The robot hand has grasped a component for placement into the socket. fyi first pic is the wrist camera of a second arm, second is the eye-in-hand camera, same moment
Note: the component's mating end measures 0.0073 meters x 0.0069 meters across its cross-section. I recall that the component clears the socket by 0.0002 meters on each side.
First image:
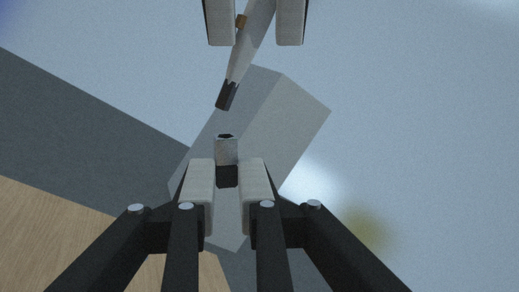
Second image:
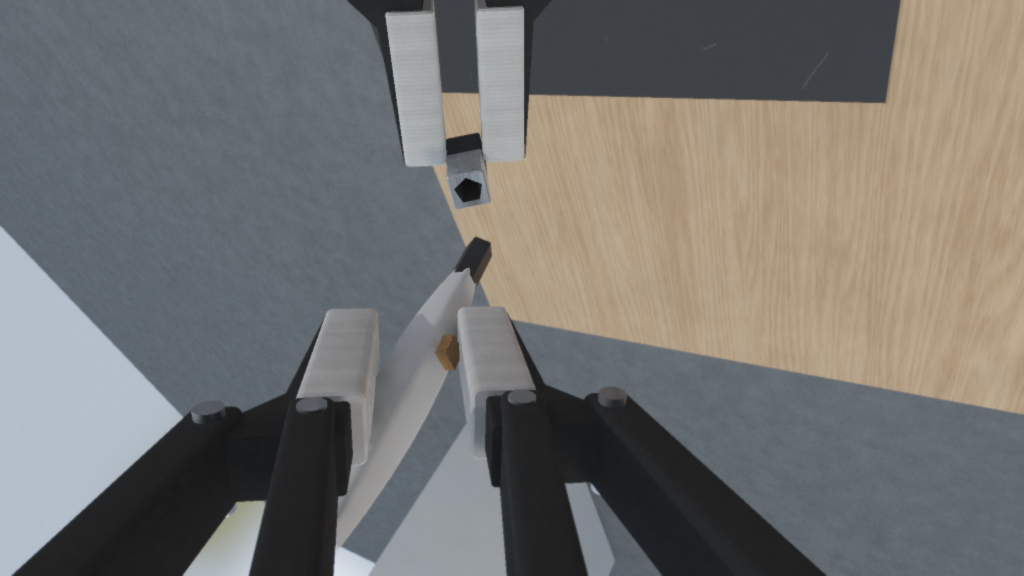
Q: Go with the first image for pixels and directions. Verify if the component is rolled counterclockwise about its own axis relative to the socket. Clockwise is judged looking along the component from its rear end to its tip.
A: Yes
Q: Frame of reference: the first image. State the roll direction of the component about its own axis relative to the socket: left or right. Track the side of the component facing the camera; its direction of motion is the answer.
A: Right
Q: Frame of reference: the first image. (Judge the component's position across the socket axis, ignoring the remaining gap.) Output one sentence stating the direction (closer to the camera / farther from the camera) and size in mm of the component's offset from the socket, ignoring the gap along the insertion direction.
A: The component is 11.6 mm farther from the camera.
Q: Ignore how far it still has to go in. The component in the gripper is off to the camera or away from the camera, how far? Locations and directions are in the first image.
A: Away from the camera, 11.6 mm.
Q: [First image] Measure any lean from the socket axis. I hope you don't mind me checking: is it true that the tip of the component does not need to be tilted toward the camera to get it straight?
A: Yes
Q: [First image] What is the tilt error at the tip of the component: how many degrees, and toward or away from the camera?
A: 4° toward the camera
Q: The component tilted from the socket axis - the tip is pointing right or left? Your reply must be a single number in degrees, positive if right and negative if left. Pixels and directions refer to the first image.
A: -22
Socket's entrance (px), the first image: (225, 136)
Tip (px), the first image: (220, 108)
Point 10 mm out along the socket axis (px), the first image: (225, 114)
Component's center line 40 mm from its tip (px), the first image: (253, 25)
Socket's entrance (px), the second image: (468, 190)
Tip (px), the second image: (480, 247)
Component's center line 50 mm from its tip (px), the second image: (404, 391)
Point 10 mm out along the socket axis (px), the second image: (470, 210)
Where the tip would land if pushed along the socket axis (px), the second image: (479, 226)
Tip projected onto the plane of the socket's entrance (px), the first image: (220, 128)
